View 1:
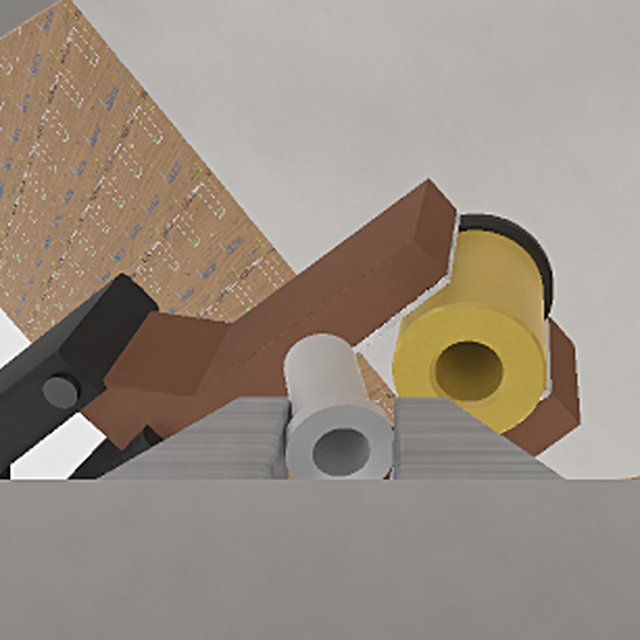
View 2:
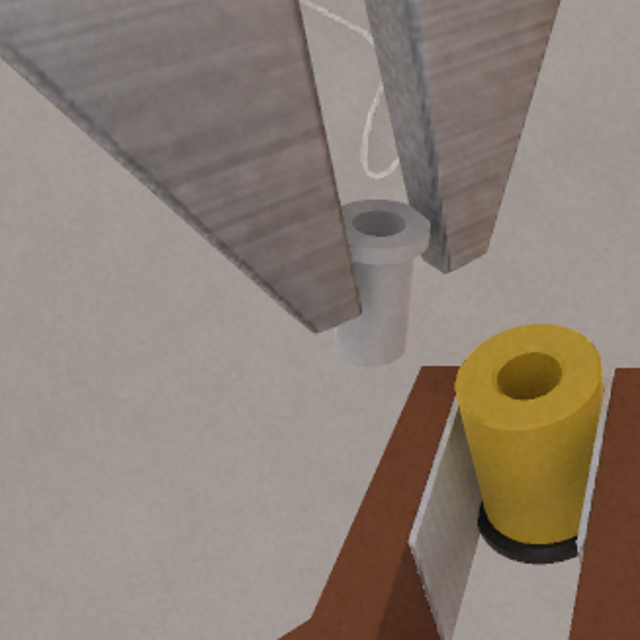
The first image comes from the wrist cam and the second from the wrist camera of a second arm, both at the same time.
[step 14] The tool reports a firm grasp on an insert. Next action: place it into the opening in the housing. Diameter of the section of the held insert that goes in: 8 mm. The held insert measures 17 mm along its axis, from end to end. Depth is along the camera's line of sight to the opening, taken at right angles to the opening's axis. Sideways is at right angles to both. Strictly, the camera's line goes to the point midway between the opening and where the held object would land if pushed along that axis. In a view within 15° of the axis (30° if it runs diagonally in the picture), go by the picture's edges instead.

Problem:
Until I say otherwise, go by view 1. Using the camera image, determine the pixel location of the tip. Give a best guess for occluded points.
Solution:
(320, 366)
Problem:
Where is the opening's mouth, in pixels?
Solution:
(468, 374)
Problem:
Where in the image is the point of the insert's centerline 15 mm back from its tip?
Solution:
(339, 442)
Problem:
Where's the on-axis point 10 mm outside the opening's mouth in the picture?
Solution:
(465, 416)
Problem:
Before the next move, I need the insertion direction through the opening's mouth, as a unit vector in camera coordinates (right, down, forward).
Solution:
[0.10, -0.51, 0.85]
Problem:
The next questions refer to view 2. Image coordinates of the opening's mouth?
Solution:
(528, 372)
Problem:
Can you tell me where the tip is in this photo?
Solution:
(370, 345)
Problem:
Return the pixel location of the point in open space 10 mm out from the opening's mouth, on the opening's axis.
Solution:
(518, 316)
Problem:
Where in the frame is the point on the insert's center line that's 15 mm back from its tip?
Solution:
(378, 236)
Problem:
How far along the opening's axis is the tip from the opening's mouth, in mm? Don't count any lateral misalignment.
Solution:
12.1 mm
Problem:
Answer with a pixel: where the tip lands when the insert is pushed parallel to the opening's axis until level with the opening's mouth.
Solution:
(392, 415)
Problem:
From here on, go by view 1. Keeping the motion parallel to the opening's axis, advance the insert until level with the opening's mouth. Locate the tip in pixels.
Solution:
(336, 318)
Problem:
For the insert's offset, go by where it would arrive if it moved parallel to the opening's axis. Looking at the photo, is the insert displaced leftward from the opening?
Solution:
Yes
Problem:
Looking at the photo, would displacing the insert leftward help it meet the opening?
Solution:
No
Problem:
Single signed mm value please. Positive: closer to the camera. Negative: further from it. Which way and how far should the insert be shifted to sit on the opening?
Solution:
-3.8
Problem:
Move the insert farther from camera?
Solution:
Yes
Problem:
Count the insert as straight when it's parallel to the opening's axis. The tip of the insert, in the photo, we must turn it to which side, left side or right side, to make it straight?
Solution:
right
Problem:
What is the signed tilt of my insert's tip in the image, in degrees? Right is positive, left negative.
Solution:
-16.1°
